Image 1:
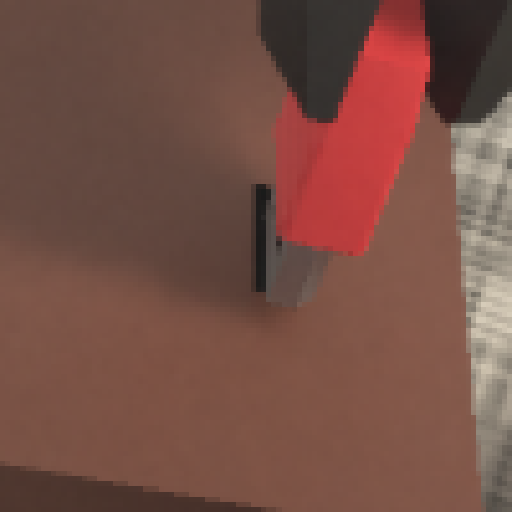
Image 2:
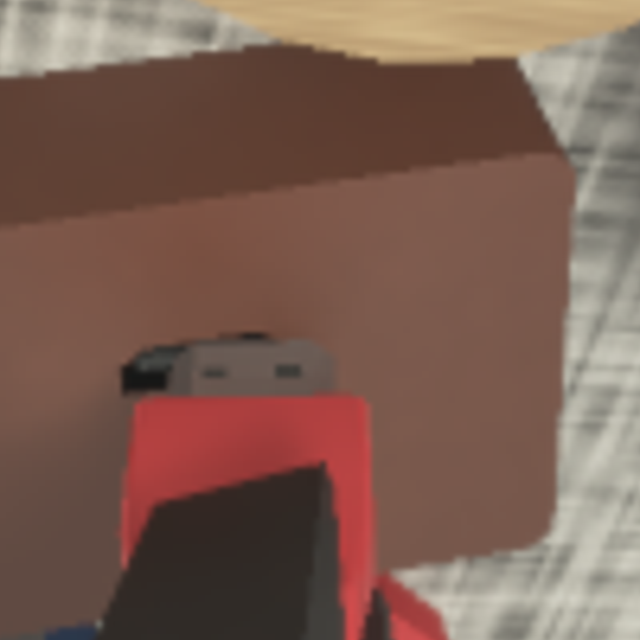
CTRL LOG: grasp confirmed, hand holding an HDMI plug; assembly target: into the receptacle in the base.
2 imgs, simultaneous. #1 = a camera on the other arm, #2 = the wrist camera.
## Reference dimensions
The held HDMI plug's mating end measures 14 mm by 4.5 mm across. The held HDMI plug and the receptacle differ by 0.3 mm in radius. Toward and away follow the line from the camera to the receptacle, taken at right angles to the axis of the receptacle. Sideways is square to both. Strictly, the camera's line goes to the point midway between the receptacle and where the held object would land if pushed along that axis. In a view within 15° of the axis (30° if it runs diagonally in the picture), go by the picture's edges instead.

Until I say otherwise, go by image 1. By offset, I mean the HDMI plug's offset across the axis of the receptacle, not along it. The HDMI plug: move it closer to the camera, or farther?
Farther
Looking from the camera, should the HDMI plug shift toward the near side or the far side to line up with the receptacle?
Far side
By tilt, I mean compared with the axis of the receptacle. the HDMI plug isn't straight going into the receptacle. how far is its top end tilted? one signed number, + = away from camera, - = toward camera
+10°
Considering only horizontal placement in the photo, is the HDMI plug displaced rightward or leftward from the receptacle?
It's displaced rightward.
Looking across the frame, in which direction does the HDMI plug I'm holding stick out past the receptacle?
To the right.
